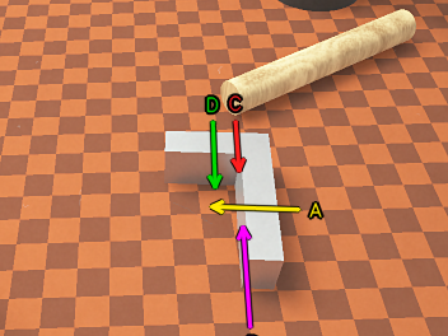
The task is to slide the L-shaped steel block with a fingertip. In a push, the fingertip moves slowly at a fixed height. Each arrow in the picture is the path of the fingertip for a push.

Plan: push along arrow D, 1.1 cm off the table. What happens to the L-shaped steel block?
It slides, and turns counterclockwise by about 10° (seen from above).
